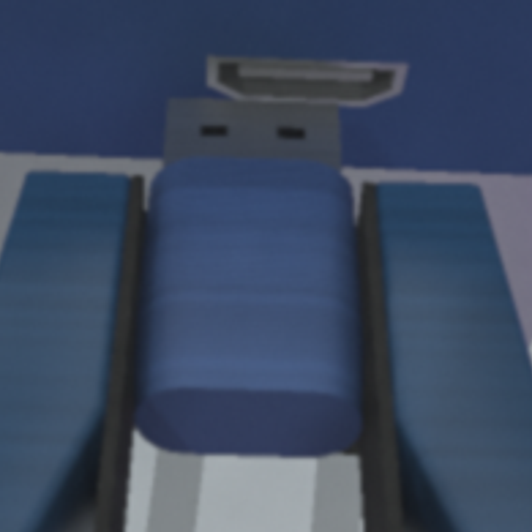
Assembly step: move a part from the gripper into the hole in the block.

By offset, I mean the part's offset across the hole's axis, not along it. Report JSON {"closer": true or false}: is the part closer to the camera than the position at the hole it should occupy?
{"closer": false}

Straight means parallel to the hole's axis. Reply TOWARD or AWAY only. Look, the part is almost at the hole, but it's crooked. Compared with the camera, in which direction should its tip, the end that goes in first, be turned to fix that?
TOWARD

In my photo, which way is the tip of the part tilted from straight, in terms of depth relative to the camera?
Away from the camera

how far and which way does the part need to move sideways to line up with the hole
4 mm right
